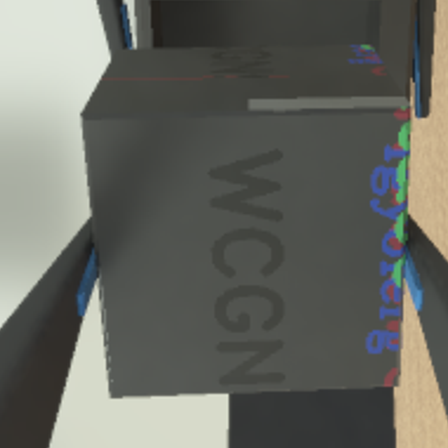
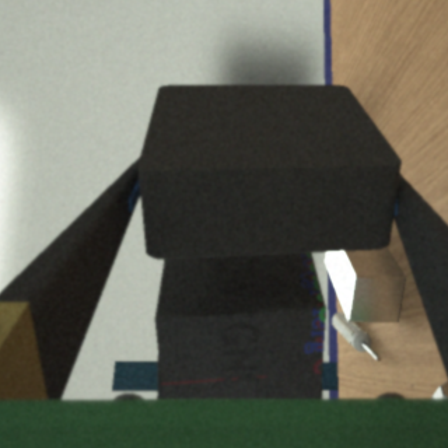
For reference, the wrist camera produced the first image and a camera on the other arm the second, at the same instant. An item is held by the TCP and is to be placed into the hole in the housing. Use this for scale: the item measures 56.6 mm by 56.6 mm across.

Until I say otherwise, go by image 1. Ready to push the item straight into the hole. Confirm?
Not yet. Move the item 5.1 mm to the right and 4.4 mm nearer to the camera. Then push it straight in.
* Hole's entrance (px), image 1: [266, 111]
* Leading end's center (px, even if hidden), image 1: [248, 165]
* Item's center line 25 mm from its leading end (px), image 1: [249, 203]
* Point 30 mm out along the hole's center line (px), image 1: [269, 147]
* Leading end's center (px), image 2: [239, 262]
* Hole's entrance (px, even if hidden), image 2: [254, 197]
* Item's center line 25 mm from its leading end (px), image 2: [240, 314]
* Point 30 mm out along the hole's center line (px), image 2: [253, 268]
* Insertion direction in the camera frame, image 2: [0.04, -0.90, -0.44]
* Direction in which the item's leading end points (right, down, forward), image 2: [0.03, -0.90, -0.43]
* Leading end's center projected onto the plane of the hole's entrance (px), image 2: [239, 191]
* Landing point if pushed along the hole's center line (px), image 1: [248, 127]
